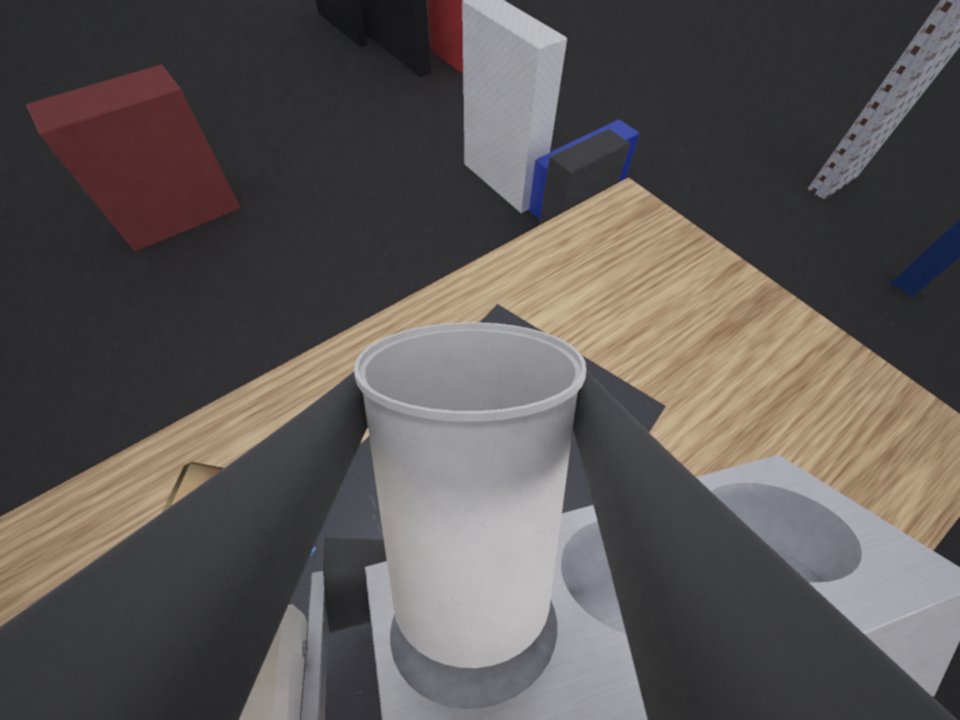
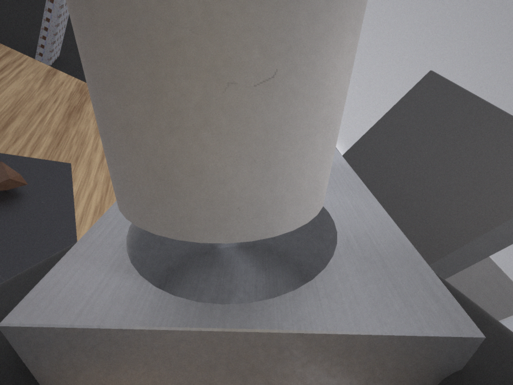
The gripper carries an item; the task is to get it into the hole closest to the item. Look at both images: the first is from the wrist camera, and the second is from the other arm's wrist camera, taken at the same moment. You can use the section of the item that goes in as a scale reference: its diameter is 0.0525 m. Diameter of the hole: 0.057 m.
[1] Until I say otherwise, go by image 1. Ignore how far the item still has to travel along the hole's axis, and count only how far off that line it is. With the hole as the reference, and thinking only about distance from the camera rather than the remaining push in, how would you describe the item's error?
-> Further from the camera than the target

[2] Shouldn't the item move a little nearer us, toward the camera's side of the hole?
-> Yes

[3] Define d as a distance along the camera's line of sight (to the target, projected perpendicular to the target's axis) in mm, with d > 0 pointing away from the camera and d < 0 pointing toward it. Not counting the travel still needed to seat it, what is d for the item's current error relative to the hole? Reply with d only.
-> 2.6

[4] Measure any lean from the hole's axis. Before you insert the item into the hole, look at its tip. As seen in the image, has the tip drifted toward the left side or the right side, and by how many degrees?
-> The left side, 3.7 degrees

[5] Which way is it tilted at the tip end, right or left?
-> left
